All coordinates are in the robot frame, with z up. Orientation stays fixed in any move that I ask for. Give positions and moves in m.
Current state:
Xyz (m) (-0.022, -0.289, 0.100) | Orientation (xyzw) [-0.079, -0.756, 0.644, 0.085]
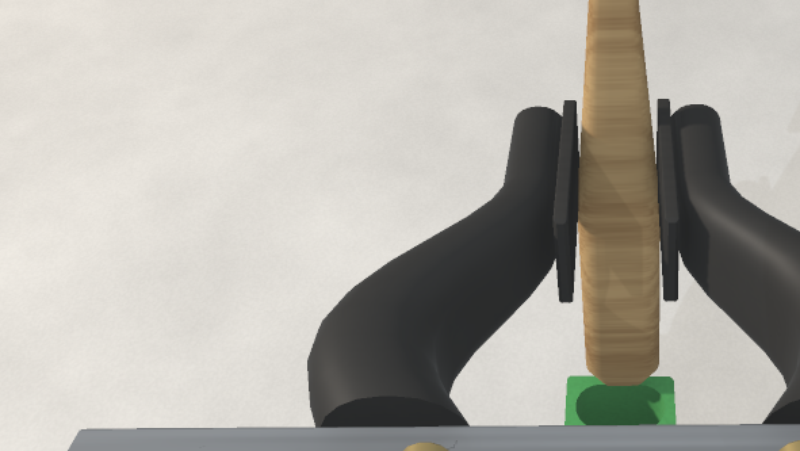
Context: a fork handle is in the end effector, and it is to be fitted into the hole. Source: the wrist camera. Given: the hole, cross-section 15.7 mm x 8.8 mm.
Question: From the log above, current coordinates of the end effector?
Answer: (-0.022, -0.289, 0.100)
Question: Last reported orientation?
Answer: [-0.079, -0.756, 0.644, 0.085]
